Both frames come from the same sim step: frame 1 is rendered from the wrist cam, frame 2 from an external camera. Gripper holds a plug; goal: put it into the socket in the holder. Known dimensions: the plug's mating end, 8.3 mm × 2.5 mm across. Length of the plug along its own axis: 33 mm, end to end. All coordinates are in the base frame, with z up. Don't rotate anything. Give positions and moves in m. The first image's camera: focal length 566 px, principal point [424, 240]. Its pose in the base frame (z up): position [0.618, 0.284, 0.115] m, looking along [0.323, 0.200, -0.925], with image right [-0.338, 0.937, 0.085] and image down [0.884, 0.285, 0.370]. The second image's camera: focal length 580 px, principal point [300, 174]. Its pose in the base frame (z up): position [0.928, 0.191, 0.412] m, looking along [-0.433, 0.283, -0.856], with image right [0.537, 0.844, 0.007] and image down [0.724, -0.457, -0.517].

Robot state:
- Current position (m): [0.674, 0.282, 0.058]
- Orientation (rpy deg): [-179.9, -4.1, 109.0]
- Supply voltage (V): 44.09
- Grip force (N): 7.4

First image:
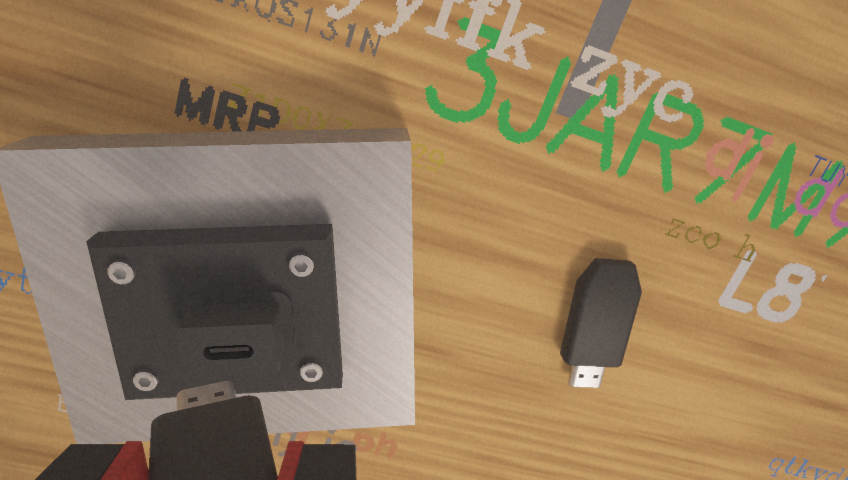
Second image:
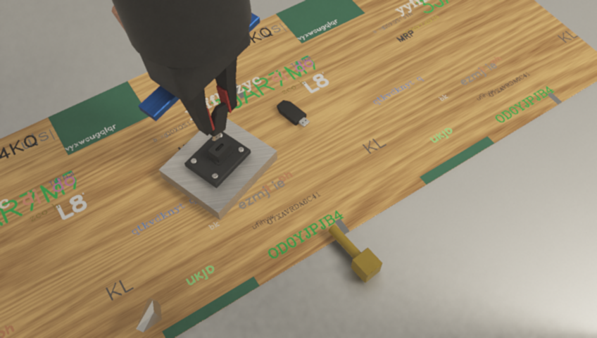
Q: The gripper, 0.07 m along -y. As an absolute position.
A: [0.674, 0.212, 0.058]
